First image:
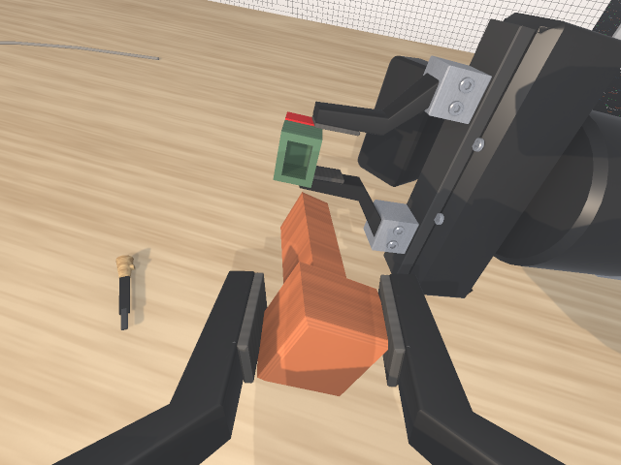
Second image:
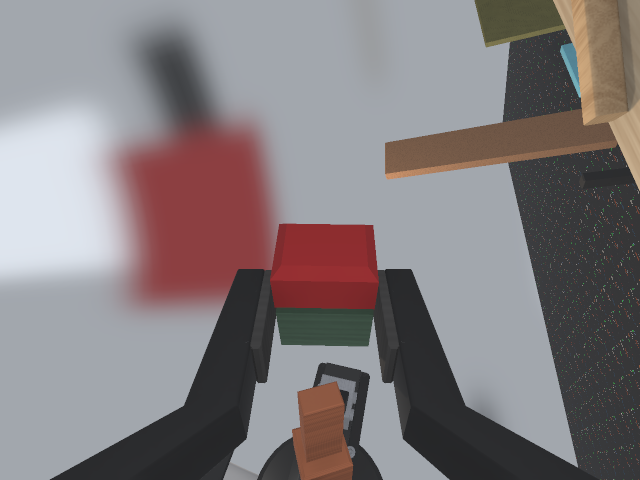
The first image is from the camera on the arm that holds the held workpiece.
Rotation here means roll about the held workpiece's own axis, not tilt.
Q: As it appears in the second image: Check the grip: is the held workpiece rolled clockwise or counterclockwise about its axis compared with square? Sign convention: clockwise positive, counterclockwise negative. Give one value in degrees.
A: -30
